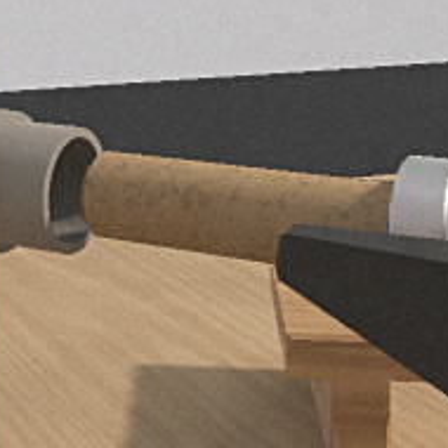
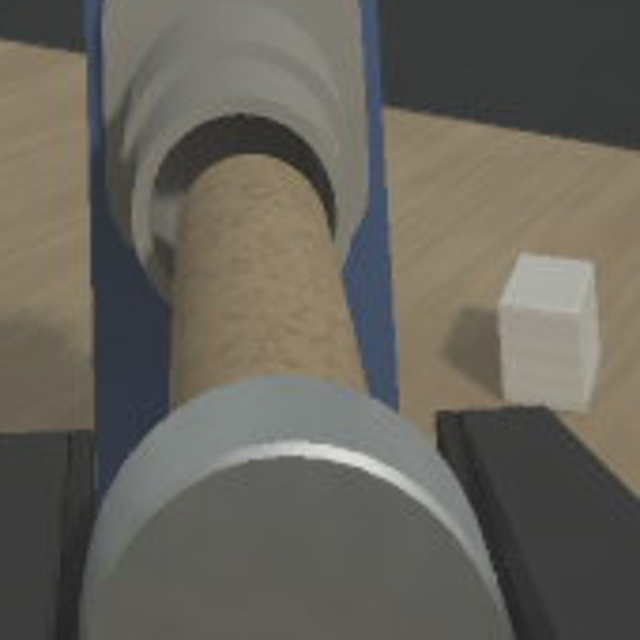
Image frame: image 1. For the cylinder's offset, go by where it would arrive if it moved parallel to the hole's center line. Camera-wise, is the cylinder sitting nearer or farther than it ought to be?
farther
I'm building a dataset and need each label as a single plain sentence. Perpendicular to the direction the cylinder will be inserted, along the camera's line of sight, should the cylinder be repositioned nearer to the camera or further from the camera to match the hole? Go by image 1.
It should be repositioned nearer to the camera.
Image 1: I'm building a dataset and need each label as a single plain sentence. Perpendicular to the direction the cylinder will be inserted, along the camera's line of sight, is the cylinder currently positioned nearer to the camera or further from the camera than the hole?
It is positioned further from the camera.
